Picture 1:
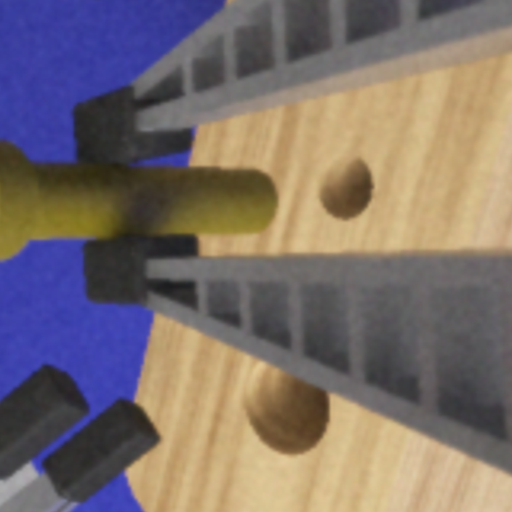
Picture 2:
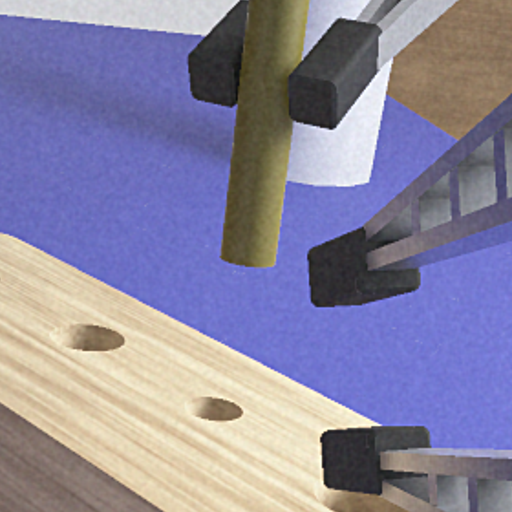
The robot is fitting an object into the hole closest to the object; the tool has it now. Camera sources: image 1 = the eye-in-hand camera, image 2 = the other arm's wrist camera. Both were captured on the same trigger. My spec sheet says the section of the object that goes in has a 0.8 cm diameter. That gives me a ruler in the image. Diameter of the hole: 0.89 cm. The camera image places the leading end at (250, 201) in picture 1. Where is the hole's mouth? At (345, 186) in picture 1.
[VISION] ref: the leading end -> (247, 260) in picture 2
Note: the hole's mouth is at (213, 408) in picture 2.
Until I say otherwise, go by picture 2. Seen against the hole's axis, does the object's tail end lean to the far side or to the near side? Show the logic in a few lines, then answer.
If it were straight, the object would be seen about 74° from end-on
It's seen about 78° from end-on
Its tail end leans 78 - 74 = 4° to the far side, so its leading end points to the near side
So: far side
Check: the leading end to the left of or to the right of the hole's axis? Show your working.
Leading end at (247, 260), hole at (213, 408)
Gap along the axis ≈ 22.7 mm
Pushed straight in, it lands at (228, 406)
Its miss has a component of 13.9 px right
Scale that way ≈ 6.68 px/mm
Offset = 13.9 / 6.68 = 2.1 mm
So: right
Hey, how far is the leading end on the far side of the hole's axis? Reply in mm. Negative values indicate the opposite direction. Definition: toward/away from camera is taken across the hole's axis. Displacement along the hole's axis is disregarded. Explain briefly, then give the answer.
Picture 2: leading end at (247, 260), hole at (213, 408)
Picture 1: leading end at (250, 201), hole at (345, 186)
Let g be the gap along the axis, d the offset away from picture 2's camera, and s the offset to the right in picture 2
s ≈ 2.1 mm
In picture 2 it looks 21.5 mm out along the axis: 0.92 g + 0.39 d = 21.5
In picture 1 it looks 11.1 mm out along the axis: 0.58 g - 0.74 d - 0.35 s = 11.1
Solving: g = 22.6 mm, d = 1.7 mm
So: 1.7
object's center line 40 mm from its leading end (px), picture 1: (14, 200)
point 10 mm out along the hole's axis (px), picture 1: (298, 189)
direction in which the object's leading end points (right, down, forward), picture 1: [0.72, -0.07, 0.69]
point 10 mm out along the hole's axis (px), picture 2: (221, 346)
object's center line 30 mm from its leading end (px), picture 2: (274, 37)
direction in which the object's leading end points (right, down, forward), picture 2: [-0.12, 0.91, 0.39]
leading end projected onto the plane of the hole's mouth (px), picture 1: (361, 194)
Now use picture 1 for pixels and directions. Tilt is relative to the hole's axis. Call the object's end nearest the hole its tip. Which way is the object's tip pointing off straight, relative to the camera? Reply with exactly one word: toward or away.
away
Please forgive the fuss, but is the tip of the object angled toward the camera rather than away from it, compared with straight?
No
